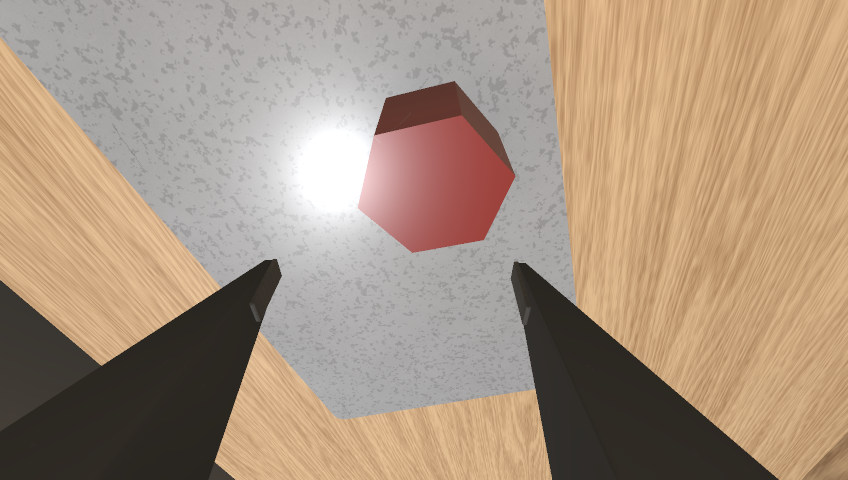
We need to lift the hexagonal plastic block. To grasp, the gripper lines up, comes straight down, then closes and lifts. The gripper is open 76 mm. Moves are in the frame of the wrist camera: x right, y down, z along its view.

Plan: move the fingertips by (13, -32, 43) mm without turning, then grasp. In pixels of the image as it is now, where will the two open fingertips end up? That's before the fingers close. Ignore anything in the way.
(345, 188) and (517, 189)

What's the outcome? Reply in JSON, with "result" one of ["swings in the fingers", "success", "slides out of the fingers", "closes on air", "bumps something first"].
{"result": "success"}

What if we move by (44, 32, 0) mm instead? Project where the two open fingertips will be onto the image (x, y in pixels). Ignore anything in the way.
(413, 366) and (646, 369)

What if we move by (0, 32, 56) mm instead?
(324, 325) and (484, 327)

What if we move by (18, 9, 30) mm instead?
(353, 284) and (540, 286)

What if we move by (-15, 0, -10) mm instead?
(215, 269) and (468, 272)

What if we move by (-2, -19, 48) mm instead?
(316, 218) and (483, 220)

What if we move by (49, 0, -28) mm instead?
(430, 275) and (732, 278)

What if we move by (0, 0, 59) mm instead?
(326, 258) and (483, 260)

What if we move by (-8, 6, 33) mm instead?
(291, 276) and (474, 278)
